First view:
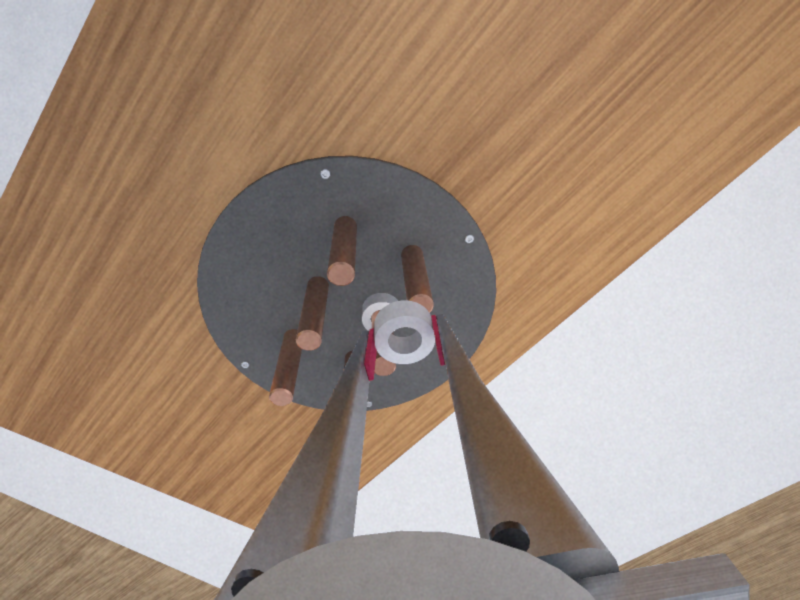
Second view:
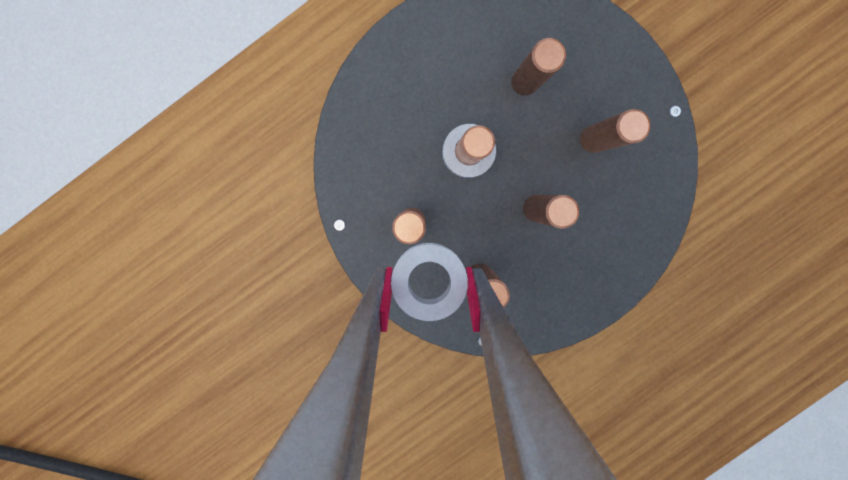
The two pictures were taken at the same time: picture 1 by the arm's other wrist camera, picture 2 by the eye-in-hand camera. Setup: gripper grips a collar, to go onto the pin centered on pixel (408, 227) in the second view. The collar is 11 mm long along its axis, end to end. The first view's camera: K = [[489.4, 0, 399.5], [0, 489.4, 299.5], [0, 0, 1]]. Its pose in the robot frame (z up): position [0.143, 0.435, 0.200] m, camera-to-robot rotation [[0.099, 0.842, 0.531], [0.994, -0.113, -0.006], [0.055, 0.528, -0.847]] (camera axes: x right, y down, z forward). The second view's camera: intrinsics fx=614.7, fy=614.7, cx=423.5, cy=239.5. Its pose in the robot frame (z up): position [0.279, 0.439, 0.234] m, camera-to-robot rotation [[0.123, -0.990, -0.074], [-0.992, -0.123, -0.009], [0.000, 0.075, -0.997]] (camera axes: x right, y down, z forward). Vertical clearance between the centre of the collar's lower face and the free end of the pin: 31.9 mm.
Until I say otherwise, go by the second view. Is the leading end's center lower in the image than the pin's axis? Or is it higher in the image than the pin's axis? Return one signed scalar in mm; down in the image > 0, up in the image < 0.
14

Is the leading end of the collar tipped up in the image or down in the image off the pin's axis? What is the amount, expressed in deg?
1 degree down

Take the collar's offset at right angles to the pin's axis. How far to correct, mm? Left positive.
7 mm

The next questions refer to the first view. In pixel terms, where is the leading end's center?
[403, 324]

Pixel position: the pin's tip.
[420, 306]

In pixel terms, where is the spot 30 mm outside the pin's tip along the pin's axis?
[427, 345]

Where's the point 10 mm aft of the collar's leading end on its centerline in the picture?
[404, 339]

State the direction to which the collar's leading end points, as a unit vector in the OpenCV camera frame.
[-0.06, -0.55, 0.83]

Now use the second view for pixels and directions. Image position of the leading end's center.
[429, 279]

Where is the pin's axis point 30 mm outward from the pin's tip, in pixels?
[406, 232]

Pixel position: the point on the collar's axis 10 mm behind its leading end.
[429, 282]

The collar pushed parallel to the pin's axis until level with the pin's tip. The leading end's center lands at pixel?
[428, 267]

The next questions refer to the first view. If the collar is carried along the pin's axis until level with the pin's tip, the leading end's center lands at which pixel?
[398, 283]
